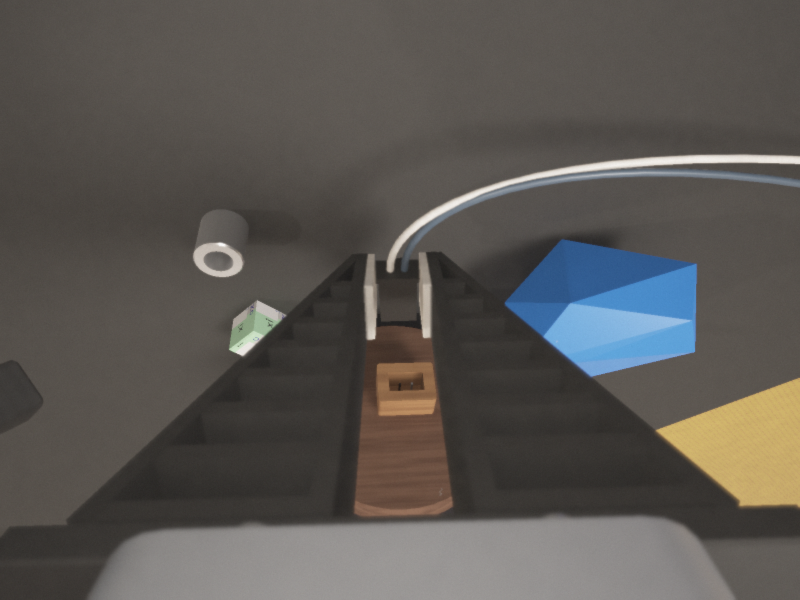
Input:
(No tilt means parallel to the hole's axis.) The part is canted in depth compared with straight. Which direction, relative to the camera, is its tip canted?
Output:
Away from the camera
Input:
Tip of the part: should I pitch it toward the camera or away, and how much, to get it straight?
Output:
Toward, 4°
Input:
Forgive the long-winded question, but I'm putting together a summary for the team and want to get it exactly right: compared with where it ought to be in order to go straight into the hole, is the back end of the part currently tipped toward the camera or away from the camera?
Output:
Toward
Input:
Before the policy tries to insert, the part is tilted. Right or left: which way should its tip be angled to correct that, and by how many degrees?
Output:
Left, 4 degrees
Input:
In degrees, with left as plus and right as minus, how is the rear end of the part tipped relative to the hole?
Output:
+4°
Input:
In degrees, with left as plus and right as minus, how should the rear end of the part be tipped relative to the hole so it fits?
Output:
-4°
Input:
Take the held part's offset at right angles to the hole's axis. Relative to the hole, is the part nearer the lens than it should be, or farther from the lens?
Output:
Farther
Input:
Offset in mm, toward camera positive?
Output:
-11 mm
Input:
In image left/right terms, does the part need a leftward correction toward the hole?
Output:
No
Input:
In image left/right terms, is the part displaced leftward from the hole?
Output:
Yes
